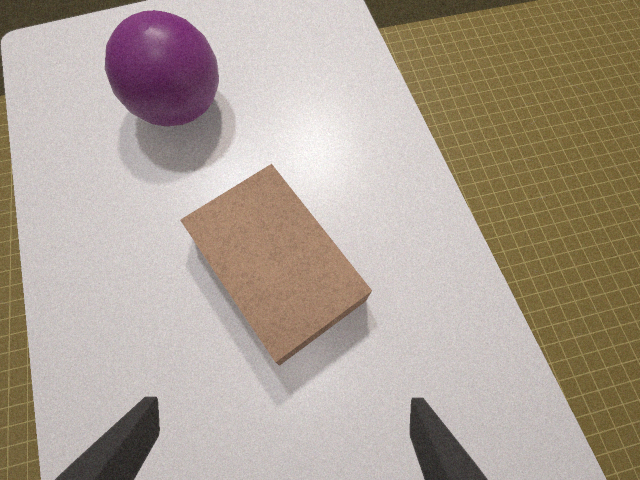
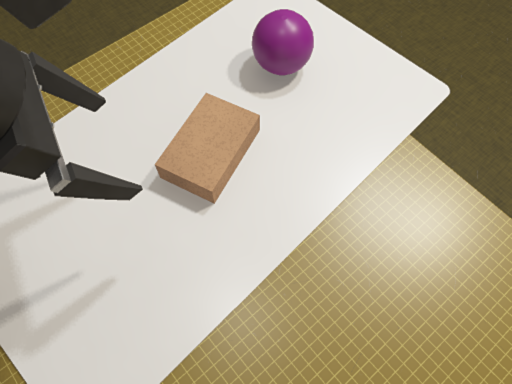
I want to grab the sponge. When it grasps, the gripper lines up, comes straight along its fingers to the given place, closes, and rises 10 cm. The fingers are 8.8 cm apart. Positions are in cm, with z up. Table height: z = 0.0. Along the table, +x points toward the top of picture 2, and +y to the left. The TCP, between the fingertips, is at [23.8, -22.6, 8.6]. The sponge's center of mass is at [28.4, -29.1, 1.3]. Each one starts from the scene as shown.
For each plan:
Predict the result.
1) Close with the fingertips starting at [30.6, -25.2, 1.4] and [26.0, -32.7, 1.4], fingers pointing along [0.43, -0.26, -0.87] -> It's held firmly, and lifts cleanly.
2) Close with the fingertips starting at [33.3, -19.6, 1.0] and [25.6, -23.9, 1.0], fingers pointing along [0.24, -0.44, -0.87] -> A finger hits the sponge on the way in.
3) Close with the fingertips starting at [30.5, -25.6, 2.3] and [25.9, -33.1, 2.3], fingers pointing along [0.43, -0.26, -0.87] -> It's held firmly, and lifts cleanly.
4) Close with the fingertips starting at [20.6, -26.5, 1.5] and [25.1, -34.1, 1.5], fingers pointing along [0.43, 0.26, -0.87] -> It slips out as the fingers close.
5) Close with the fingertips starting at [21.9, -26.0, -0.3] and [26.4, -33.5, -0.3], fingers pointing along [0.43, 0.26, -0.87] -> A finger hits the table on the way in.
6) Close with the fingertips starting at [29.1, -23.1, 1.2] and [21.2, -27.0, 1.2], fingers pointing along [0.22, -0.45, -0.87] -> It slips out as the fingers close.
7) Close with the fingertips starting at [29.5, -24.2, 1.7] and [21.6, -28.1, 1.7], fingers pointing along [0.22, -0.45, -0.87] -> It slips out as the fingers close.
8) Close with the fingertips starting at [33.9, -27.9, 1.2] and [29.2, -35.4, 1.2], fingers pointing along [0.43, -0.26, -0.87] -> It's held firmly, and lifts cleanly.
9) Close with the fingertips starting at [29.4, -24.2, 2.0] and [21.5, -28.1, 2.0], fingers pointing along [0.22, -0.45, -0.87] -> It slips out as the fingers close.
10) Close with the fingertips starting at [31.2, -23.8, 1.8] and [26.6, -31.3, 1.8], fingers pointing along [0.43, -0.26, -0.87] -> A finger hits the sponge on the way in.
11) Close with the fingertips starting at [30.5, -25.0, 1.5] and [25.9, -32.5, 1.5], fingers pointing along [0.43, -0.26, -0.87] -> It's held firmly, and lifts cleanly.
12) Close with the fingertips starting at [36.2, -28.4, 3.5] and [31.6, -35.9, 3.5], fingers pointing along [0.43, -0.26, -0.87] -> The fingers miss it, and close on air.
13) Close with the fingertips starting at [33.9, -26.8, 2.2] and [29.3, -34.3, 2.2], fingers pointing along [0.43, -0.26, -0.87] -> It's held firmly, and lifts cleanly.
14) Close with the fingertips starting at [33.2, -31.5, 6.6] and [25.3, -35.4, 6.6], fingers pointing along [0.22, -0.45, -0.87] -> The fingers miss it, and close on air.
